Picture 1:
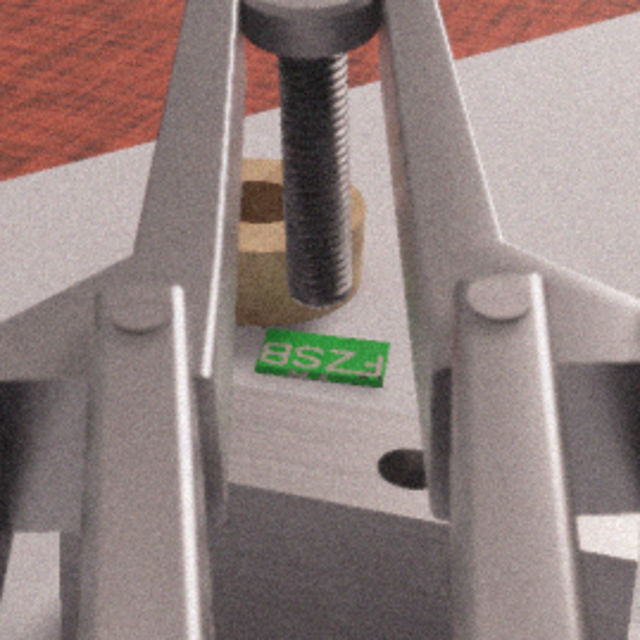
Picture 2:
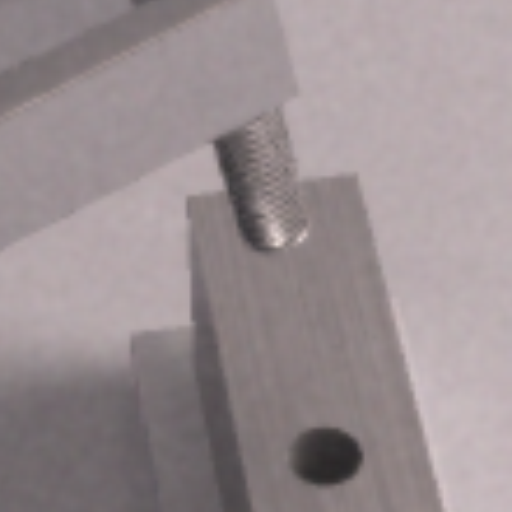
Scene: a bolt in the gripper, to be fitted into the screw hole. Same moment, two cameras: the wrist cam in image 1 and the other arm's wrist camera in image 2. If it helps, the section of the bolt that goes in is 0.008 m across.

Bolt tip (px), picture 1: (319, 288)
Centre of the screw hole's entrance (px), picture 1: (411, 468)
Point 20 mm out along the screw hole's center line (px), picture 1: (422, 328)
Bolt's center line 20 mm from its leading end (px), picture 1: (315, 149)
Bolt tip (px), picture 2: (276, 228)
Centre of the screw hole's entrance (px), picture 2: (324, 456)
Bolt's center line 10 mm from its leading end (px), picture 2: (257, 163)
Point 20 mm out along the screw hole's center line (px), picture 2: (327, 339)
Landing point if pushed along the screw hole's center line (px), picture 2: (276, 380)
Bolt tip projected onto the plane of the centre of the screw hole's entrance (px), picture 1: (310, 467)
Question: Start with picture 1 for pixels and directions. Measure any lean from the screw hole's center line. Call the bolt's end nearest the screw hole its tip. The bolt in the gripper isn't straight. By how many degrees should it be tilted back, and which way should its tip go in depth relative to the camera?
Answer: 11°, tip toward the camera
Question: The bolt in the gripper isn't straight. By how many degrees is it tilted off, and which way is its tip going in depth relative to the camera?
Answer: 11°, tip away from the camera
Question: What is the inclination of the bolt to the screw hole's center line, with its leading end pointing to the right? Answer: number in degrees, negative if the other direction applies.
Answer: 4
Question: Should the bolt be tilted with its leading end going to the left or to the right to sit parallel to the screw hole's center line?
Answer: Left
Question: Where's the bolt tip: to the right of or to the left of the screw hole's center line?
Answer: Left
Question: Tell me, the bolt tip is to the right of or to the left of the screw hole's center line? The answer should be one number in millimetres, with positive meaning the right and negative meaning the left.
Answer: -12.6
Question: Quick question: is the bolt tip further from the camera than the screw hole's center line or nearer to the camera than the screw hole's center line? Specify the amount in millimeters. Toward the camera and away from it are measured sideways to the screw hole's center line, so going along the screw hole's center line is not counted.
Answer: Nearer, 1.6 mm
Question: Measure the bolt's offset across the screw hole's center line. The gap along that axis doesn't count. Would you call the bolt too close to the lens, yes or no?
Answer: Yes
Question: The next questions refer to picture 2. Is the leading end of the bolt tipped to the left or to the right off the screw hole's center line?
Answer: Right
